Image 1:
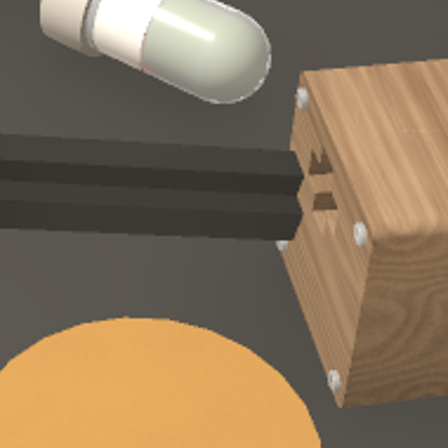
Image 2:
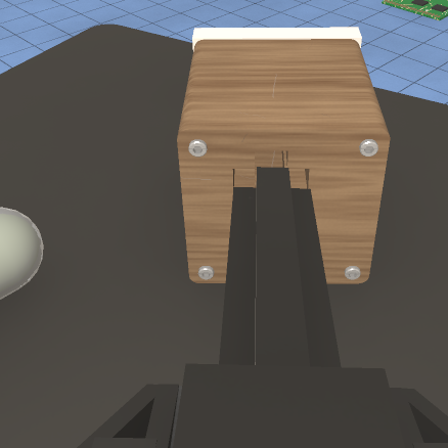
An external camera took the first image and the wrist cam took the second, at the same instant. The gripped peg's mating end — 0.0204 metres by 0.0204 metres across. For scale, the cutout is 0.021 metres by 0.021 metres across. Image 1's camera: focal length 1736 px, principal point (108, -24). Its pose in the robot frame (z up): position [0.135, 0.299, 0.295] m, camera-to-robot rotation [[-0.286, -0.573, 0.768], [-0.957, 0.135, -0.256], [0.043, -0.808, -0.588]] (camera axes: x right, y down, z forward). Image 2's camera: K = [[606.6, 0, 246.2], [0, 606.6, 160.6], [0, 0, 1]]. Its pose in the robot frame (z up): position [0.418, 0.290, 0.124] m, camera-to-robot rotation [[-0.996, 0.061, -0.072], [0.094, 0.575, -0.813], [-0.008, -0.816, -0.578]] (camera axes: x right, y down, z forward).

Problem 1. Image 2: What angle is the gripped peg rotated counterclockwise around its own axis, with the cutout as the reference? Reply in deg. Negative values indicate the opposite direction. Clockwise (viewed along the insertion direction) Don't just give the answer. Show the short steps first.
Across its leading end, its midline runs from (233, 200) to (309, 202)
Matched to the cutout, that would run from (233, 201) to (309, 201)
So it's rolled about 1° clockwise
Final answer: -1

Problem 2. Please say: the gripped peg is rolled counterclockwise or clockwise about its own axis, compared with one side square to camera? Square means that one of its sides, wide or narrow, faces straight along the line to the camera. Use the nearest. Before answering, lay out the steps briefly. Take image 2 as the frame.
Across its leading end, its midline runs from (233, 200) to (309, 202)
Square to the camera, that would run from (233, 203) to (309, 200)
So it's rolled about 4° clockwise
Final answer: Clockwise

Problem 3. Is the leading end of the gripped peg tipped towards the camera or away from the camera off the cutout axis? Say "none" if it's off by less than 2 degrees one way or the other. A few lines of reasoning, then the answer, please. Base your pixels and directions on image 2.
If it were straight, the gripped peg would be seen about 39° from end-on
It's seen about 28° from end-on
Its rear end leans 39 - 28 = 11° towards the camera, so its leading end points away from the camera
Final answer: Away
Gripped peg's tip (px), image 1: (286, 196)
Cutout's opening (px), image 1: (322, 192)
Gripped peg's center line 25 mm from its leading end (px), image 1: (184, 190)
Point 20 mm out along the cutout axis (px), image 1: (239, 200)
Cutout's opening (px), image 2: (270, 181)
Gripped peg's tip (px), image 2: (271, 201)
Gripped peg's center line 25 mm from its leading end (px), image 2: (273, 253)
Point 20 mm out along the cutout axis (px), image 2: (272, 229)
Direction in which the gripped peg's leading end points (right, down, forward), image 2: [0.02, -0.41, 0.91]
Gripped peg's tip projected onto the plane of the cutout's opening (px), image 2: (270, 182)
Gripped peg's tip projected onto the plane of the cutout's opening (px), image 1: (322, 192)

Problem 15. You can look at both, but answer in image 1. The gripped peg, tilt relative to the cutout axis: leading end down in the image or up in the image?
Down

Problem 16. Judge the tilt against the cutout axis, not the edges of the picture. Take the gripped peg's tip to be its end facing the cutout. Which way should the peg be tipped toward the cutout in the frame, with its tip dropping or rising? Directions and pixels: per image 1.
rising
